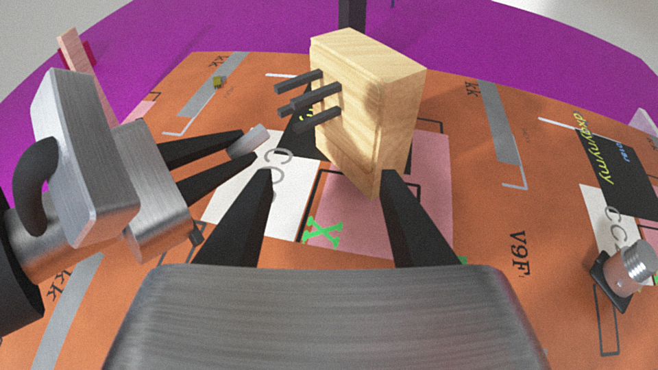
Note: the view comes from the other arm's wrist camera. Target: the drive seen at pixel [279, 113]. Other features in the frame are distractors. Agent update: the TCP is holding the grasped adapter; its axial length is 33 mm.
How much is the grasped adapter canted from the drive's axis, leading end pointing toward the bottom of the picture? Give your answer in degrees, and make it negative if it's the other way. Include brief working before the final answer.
Leading end at (265, 130)
30 mm back along its center line: (233, 155)
If it were straight, that would be at (229, 147)
The difference has a component of 8.7 px toward the bottom of the picture
At about 1.36 px/mm, that's 8.7 / 1.36 = 6.4 mm
Its back end leans asin(6.4 / 30) = 12° that way, so its leading end points toward the top of the picture
Final answer: -12
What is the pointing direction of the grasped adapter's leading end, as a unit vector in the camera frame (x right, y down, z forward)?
[0.73, -0.63, 0.26]
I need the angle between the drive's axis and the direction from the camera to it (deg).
71
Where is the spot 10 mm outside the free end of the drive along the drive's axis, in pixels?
(268, 118)
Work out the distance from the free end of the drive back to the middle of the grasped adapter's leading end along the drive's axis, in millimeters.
18.5
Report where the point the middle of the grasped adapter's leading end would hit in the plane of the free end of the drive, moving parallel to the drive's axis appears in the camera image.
(286, 121)
